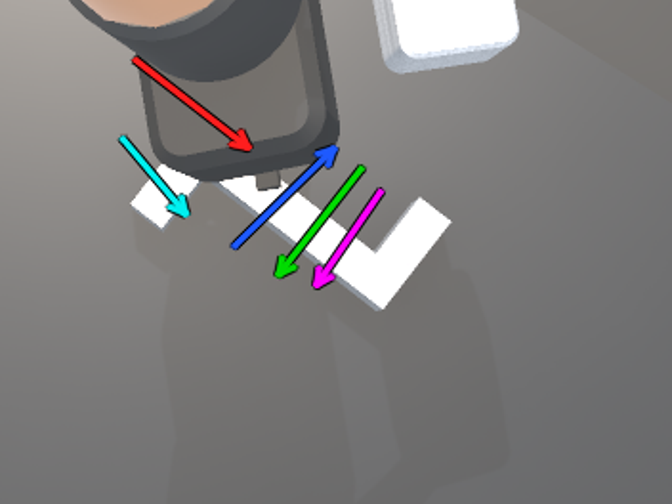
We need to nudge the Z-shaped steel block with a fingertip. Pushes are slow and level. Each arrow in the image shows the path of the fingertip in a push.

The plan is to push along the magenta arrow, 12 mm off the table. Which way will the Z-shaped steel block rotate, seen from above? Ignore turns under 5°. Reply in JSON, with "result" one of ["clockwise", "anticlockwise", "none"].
{"result": "clockwise"}
